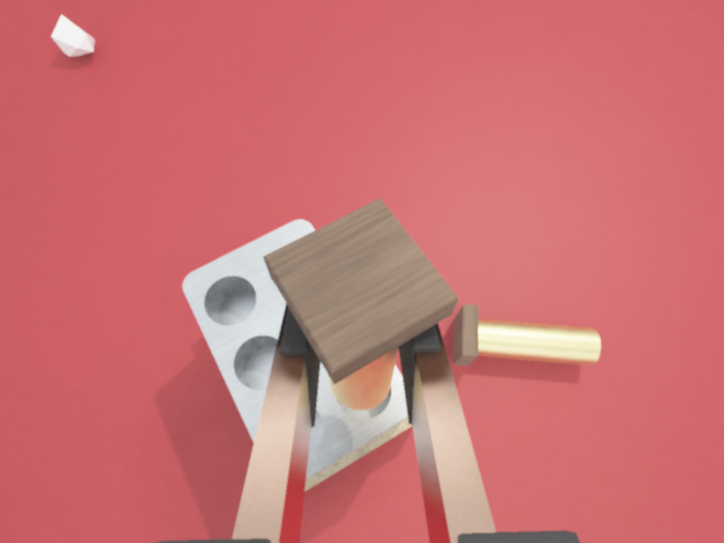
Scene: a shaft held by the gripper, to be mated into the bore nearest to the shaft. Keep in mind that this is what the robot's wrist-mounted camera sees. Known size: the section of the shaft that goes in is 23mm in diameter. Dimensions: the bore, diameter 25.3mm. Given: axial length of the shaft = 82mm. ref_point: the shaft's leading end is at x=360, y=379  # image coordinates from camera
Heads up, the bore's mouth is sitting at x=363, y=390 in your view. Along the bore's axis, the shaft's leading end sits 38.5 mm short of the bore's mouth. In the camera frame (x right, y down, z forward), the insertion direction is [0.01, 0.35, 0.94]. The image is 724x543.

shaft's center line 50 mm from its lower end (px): x=359, y=330
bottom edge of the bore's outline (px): x=363, y=419
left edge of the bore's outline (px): x=335, y=390
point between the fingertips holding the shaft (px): x=359, y=309
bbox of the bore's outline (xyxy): [335, 362, 391, 419]
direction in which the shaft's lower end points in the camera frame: [0.01, 0.46, 0.89]
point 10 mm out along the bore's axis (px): x=363, y=387
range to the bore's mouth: 21.7 cm
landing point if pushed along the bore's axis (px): x=361, y=391
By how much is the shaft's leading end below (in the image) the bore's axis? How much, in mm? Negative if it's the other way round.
1
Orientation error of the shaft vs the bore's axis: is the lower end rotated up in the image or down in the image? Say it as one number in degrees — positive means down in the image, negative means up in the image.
7.2
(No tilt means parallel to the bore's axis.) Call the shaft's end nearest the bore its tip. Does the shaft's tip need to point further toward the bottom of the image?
No
